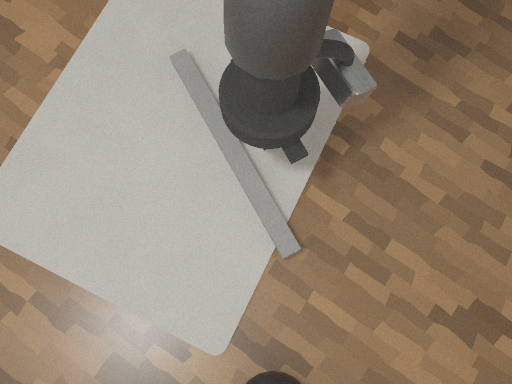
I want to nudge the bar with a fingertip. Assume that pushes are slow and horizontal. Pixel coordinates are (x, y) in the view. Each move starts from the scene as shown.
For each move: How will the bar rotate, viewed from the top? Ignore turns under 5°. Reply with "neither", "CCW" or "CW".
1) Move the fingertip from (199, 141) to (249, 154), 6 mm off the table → neither
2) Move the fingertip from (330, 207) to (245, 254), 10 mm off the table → CW
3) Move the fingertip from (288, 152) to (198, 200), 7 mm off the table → CW
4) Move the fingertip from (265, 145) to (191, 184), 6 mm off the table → CW
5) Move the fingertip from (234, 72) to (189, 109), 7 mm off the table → CCW
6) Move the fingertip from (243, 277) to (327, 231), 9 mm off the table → CCW
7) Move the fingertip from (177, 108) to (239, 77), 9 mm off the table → CW
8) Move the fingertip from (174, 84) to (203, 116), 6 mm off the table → neither
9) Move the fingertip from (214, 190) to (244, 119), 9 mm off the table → neither
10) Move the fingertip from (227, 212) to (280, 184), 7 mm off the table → CCW
